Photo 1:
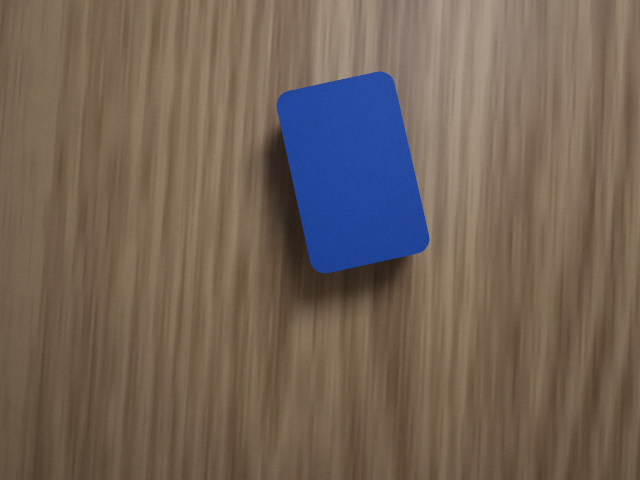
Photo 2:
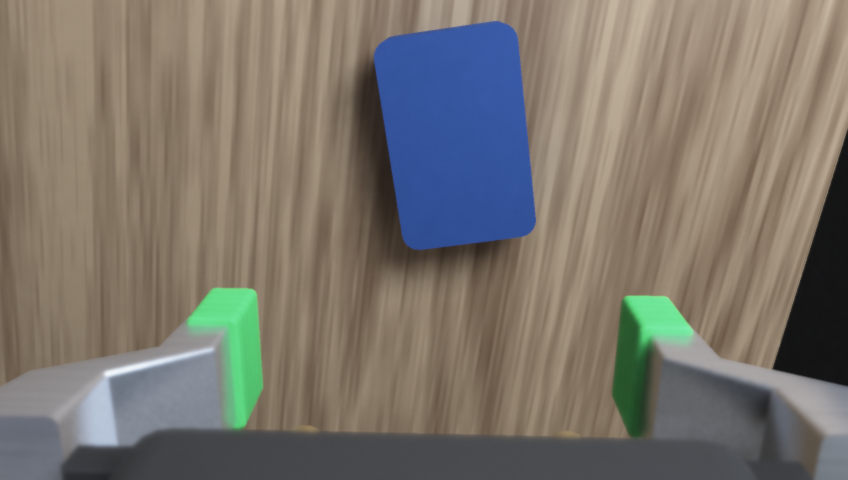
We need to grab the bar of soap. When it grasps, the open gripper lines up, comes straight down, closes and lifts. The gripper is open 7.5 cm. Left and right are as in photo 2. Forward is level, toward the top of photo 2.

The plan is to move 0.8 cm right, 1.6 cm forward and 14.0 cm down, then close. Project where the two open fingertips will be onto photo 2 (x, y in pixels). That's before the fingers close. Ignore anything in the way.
[362, 143] and [557, 145]

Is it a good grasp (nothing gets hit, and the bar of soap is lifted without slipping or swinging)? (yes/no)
no

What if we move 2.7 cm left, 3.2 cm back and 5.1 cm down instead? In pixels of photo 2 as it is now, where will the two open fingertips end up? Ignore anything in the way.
[217, 360] and [473, 366]

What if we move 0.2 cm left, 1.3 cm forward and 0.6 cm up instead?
[238, 295] and [618, 302]

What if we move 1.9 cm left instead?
[170, 340] and [523, 347]
